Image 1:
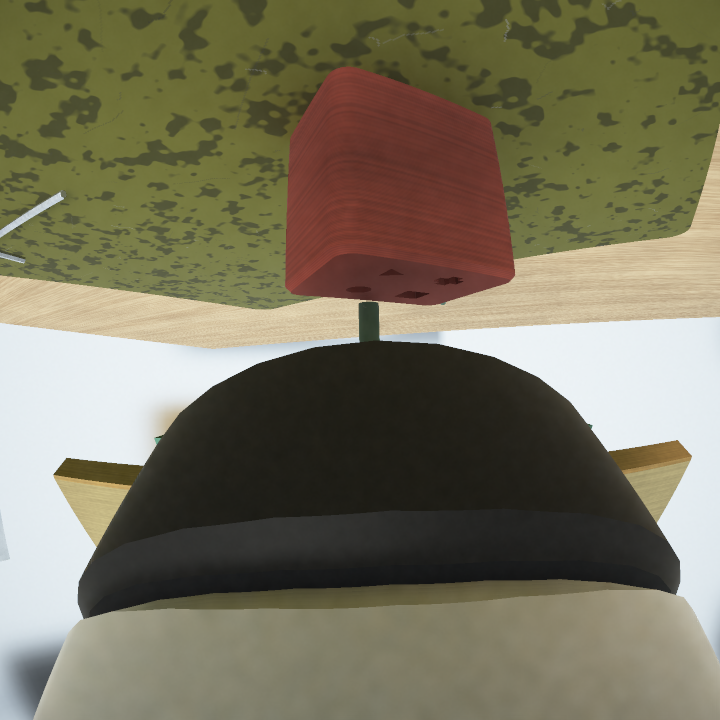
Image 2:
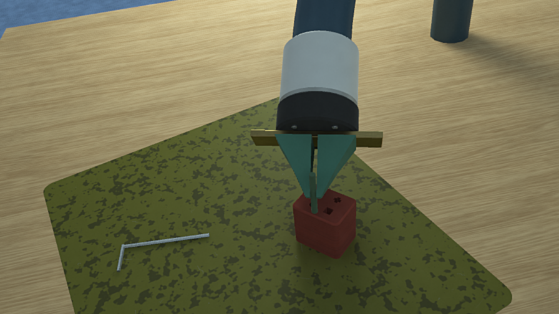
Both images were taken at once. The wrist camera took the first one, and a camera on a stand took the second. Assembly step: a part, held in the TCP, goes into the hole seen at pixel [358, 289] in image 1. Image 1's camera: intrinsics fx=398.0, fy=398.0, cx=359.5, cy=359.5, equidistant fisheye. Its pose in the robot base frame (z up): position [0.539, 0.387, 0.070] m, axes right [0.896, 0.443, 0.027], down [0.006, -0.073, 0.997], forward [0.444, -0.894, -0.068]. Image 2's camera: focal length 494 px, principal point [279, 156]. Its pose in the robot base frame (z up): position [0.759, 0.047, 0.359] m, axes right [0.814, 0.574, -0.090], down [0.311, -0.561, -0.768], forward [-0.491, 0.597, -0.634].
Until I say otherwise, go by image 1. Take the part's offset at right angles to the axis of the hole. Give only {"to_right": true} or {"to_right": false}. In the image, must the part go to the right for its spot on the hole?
{"to_right": false}

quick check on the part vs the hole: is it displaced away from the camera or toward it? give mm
away from the camera, 9.8 mm

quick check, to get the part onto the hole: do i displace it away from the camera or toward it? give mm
toward the camera, 9.8 mm

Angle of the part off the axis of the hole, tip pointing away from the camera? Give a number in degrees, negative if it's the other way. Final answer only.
0.1
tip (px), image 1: [368, 303]
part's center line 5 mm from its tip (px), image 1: [369, 322]
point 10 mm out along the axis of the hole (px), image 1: [359, 329]
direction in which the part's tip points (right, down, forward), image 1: [-0.02, -1.00, 0.07]
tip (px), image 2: [314, 211]
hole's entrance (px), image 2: [313, 204]
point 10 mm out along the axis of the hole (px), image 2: [312, 196]
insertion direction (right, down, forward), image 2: [0.09, 0.77, 0.63]
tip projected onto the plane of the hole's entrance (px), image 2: [314, 212]
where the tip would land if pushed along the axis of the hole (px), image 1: [368, 298]
